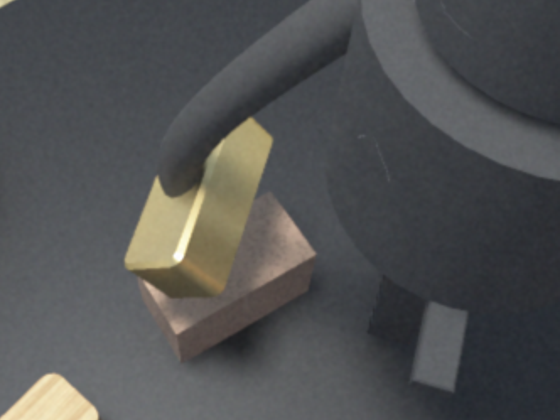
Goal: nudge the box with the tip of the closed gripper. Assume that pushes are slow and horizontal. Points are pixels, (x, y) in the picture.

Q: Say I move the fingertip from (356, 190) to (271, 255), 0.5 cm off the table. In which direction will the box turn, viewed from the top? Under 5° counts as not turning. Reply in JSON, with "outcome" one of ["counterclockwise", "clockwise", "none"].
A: {"outcome": "none"}
